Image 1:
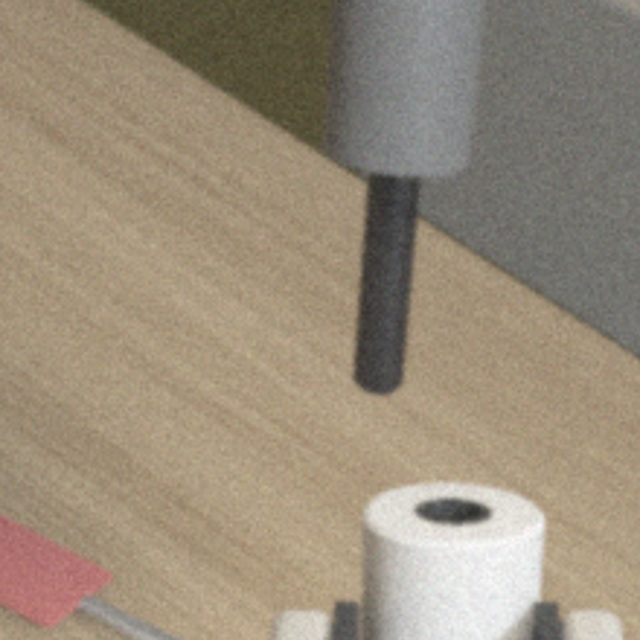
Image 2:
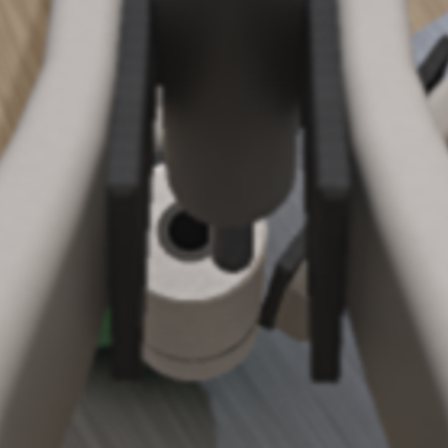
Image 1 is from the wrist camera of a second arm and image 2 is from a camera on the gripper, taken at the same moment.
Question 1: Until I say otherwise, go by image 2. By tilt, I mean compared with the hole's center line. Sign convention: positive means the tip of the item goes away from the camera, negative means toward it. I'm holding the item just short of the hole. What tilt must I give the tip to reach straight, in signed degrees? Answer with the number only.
6

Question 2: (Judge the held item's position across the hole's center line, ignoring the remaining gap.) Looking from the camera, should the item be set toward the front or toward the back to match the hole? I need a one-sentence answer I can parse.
It should be set toward the back.

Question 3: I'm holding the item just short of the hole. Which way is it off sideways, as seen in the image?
Right.

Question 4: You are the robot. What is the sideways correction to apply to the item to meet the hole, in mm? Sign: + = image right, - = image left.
-4 mm
